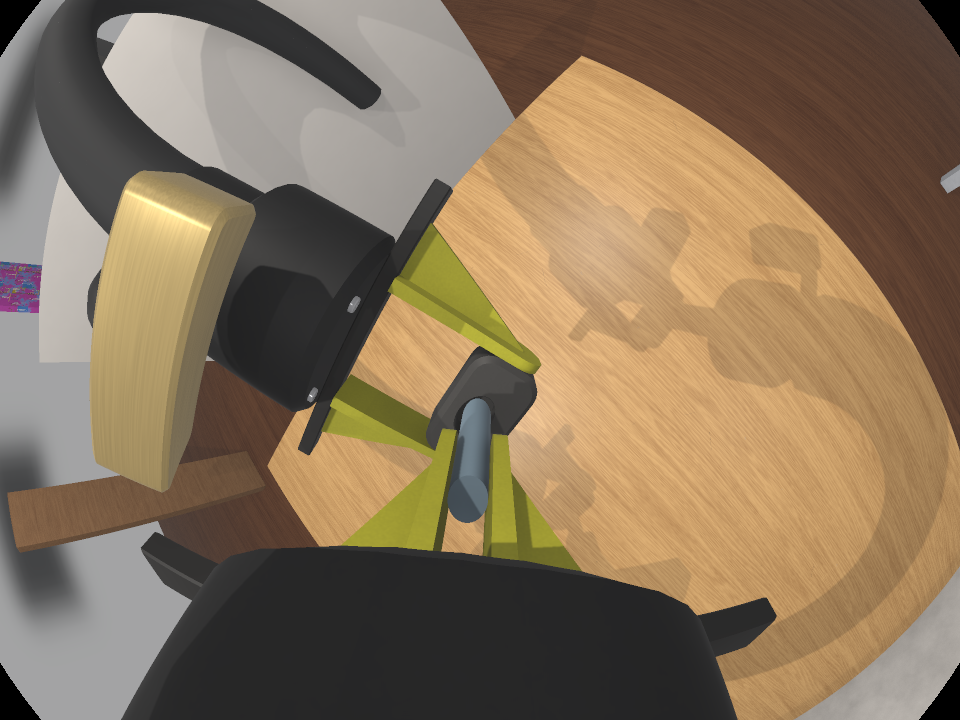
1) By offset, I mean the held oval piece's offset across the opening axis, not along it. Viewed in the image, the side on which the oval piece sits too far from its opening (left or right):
Right
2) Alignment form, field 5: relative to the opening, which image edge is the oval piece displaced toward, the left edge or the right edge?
Right edge
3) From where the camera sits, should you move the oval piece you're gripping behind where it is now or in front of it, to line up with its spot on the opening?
Behind
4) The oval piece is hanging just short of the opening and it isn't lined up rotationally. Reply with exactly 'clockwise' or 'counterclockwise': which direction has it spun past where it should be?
counterclockwise
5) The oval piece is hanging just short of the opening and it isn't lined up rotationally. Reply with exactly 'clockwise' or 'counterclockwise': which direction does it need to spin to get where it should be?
clockwise
